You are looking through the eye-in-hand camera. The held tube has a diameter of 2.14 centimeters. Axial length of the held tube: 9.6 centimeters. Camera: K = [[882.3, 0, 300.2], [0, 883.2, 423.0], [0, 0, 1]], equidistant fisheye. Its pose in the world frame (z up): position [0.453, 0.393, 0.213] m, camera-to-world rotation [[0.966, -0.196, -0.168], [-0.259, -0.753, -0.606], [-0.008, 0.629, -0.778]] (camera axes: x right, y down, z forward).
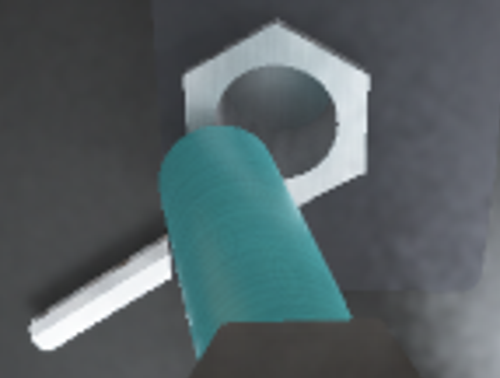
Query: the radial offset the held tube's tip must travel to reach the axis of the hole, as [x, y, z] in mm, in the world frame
[12.7, 6.0, 0.0]
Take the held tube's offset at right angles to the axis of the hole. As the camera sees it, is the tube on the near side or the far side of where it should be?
the far side
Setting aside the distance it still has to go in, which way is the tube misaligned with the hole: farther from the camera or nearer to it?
Farther
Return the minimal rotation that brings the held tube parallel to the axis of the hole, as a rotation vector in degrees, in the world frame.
[-6, -12, 0]
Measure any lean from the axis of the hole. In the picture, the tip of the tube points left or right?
left
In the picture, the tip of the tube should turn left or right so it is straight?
right
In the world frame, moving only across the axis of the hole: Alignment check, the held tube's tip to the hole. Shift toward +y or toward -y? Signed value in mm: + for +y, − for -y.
6
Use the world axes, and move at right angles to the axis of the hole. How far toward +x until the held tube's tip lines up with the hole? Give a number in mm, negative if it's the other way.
13
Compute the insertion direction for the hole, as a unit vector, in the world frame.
[0.00, 0.00, -1.00]
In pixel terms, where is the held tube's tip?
(217,179)
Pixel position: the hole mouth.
(276,123)
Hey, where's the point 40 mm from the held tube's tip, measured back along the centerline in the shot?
(258,295)
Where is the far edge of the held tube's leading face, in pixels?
(209,230)
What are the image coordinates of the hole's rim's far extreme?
(265,179)
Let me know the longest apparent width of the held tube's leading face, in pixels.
117 px
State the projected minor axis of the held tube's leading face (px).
103 px
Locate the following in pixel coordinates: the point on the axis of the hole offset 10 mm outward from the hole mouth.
(274,143)
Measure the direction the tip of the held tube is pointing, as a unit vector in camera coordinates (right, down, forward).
[-0.23, -0.64, 0.73]
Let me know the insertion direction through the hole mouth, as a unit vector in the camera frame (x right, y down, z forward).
[0.01, -0.63, 0.78]
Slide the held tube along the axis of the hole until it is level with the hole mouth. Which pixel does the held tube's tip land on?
(219,169)
